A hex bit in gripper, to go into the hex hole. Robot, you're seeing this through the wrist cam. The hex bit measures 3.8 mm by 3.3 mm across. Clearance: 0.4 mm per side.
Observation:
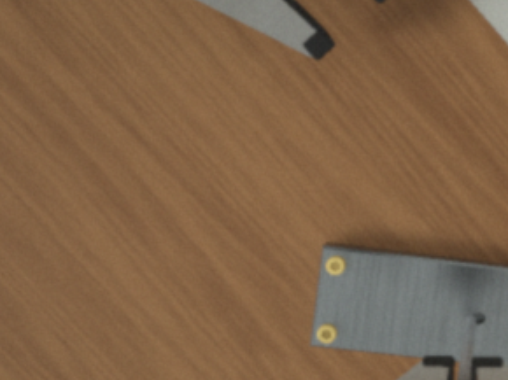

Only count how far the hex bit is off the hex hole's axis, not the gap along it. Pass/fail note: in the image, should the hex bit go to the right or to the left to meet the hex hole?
To the right
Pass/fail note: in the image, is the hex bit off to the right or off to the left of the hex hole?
Off to the left
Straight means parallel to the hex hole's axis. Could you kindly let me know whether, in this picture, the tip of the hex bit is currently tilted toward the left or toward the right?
The tip is tilted toward the right.
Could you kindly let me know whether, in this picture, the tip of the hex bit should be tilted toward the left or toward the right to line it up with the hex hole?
The tip should be tilted toward the left.
